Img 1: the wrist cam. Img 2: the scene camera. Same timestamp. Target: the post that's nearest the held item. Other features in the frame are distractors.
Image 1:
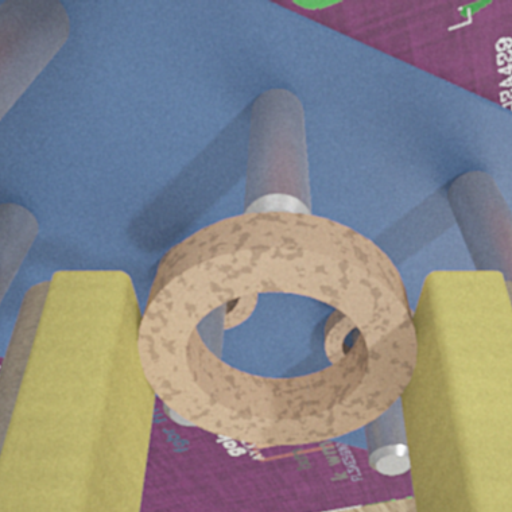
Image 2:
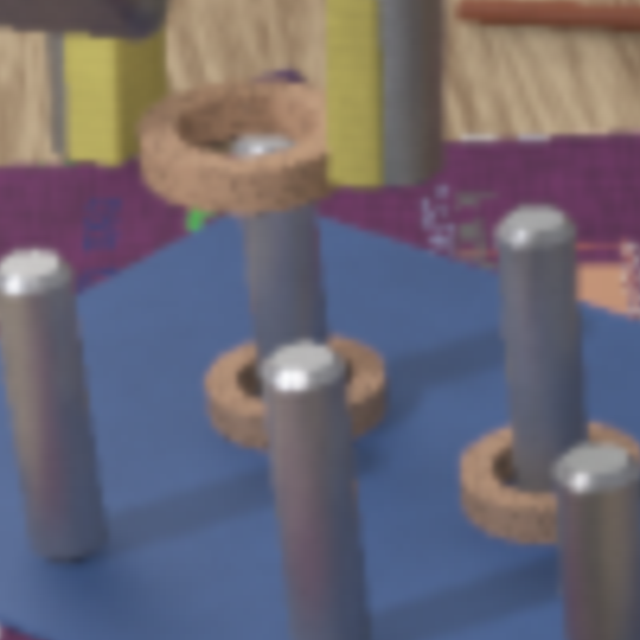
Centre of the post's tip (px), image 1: [277, 230]
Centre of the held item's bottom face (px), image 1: [278, 321]
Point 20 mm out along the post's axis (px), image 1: [277, 296]
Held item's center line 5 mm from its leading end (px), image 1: [277, 349]
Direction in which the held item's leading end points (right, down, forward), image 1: [0.02, -0.68, 0.74]
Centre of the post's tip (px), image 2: [302, 357]
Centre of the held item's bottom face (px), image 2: [250, 167]
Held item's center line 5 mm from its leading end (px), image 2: [248, 137]
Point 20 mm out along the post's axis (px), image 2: [290, 247]
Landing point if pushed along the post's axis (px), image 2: [275, 394]
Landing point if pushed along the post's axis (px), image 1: [278, 170]
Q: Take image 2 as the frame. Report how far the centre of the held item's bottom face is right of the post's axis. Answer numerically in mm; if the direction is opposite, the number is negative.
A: -4.8
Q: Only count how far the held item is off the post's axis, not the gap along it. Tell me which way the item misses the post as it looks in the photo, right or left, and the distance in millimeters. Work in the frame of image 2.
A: Left, 4.8 millimeters
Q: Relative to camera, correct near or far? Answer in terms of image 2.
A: Far
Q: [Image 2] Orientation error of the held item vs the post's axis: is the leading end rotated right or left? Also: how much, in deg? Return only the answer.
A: Left, 1°
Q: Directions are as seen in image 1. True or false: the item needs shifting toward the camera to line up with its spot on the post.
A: False
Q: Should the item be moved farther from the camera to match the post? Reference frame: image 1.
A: Yes
